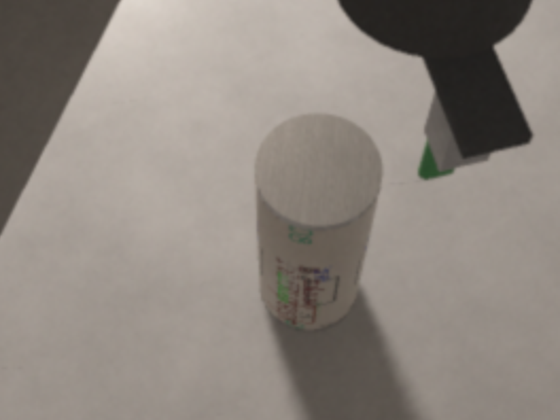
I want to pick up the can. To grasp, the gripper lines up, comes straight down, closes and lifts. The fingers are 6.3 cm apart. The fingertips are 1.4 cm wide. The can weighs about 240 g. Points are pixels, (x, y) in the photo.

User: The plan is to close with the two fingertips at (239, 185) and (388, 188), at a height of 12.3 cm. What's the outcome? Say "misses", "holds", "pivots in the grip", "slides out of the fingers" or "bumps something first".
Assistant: holds
